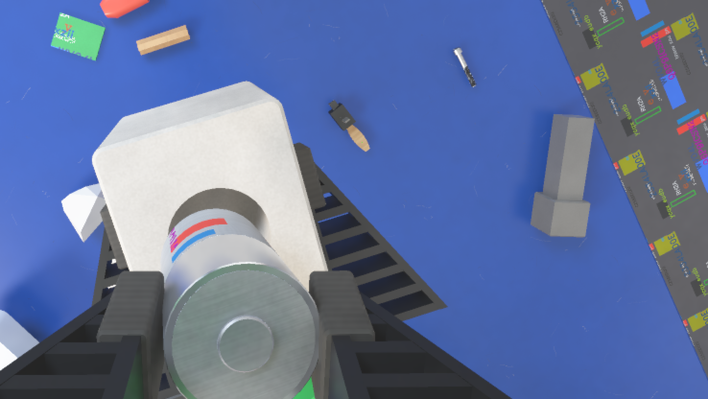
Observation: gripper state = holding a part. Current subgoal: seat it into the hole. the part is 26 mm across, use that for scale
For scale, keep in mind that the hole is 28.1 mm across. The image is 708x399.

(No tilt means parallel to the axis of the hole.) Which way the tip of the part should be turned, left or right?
It should be turned to the right.
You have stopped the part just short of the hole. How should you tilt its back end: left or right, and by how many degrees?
Left, 4°
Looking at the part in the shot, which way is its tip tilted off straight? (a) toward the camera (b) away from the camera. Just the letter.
b
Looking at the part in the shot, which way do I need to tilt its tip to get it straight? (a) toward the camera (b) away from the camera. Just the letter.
a
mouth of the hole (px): (219, 238)
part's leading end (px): (214, 261)
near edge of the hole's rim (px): (212, 188)
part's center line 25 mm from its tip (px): (226, 293)
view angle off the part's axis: 16°
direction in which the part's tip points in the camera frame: [-0.16, -0.06, 0.99]
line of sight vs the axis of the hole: 19°
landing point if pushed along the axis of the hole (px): (211, 238)
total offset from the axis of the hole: 2.3 mm
